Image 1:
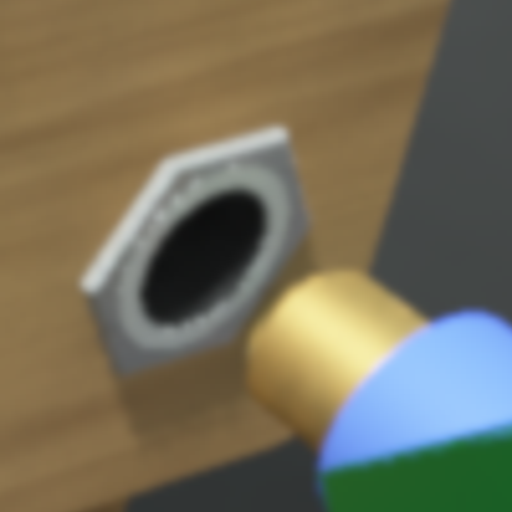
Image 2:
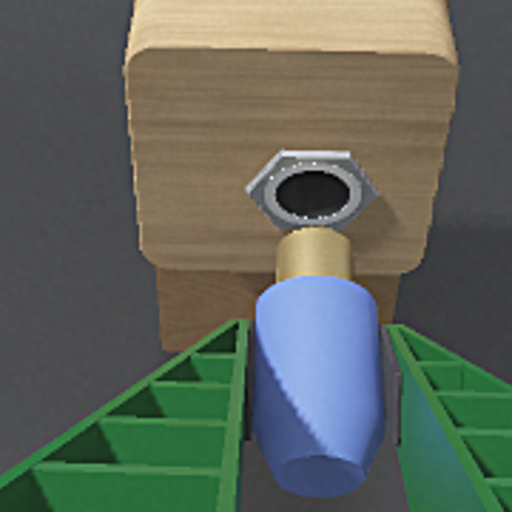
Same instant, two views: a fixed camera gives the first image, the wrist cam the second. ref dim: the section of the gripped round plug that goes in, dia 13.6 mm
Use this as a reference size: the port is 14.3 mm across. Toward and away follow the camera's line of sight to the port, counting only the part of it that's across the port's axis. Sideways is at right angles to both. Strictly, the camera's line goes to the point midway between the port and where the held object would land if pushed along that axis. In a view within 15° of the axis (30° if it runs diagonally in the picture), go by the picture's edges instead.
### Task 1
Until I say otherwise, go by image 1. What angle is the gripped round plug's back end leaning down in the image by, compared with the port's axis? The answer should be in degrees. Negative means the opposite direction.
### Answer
0.2

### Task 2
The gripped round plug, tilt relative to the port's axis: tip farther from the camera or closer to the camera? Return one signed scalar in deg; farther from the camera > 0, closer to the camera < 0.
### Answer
0.3
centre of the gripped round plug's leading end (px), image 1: [294, 326]
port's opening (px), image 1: [204, 258]
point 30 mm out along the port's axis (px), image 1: [467, 461]
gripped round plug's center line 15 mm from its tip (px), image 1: [426, 429]
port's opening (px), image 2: [312, 194]
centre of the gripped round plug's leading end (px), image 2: [314, 242]
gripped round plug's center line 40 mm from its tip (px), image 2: [319, 466]
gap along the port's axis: 10.6 mm
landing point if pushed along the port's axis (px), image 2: [313, 195]
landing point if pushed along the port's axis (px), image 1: [205, 258]
